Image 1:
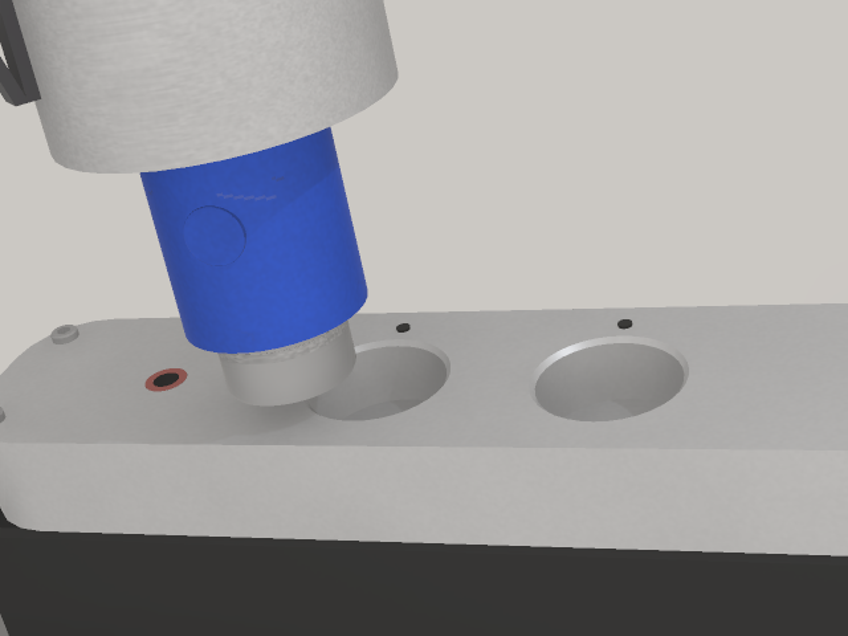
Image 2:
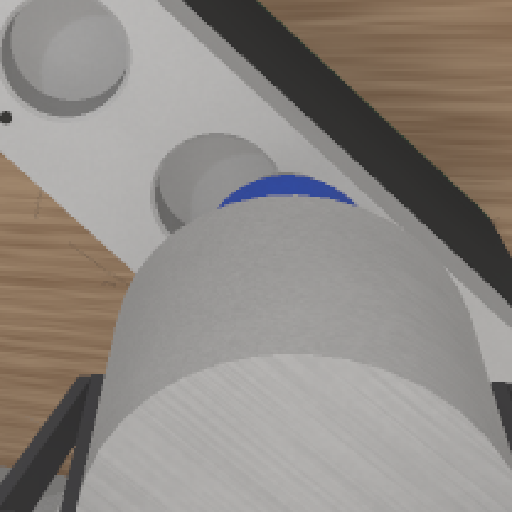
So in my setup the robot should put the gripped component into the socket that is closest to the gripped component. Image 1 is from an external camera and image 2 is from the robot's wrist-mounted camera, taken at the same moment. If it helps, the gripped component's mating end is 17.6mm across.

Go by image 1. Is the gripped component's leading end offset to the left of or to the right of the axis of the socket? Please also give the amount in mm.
Left, 10.7 mm

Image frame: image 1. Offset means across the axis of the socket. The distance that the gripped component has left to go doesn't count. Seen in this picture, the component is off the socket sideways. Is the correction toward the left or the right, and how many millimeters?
Toward the right, 10.7 mm

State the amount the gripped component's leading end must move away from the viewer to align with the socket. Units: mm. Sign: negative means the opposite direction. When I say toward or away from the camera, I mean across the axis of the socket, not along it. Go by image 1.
0.7

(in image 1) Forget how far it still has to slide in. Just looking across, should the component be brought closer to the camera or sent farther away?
farther away

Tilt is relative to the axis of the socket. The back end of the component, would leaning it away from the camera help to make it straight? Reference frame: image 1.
No

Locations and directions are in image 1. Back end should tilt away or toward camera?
toward
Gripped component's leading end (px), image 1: (293, 375)
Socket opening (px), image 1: (376, 378)
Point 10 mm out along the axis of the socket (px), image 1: (361, 314)
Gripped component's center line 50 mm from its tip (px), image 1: (199, 8)
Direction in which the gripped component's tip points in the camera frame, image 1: [0.19, 0.90, 0.40]
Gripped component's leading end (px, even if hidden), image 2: (287, 224)
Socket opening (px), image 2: (217, 197)
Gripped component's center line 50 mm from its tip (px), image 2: (294, 421)
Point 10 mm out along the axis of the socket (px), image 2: (216, 222)
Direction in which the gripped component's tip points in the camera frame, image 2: [0.11, -0.27, 0.95]
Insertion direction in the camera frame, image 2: [0.09, -0.20, 0.98]
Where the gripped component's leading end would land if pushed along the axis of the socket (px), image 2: (286, 214)
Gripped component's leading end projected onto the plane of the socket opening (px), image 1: (299, 400)
